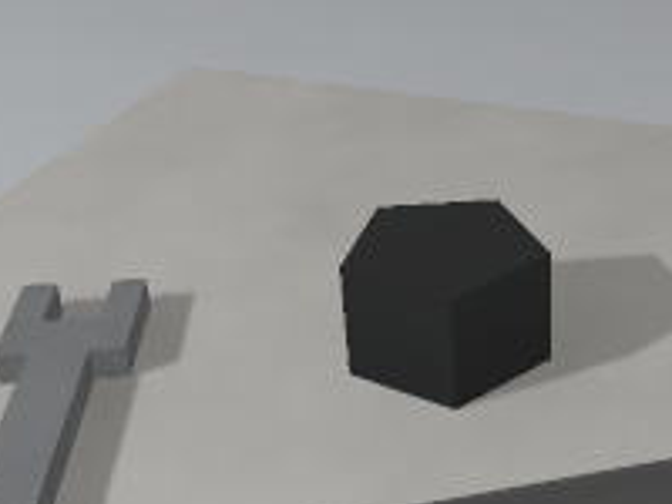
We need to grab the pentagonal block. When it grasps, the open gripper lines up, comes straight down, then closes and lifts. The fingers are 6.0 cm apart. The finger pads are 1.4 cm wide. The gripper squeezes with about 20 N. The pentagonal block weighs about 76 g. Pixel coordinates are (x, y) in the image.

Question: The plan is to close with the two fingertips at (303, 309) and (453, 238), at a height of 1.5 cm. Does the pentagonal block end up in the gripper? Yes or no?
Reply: No
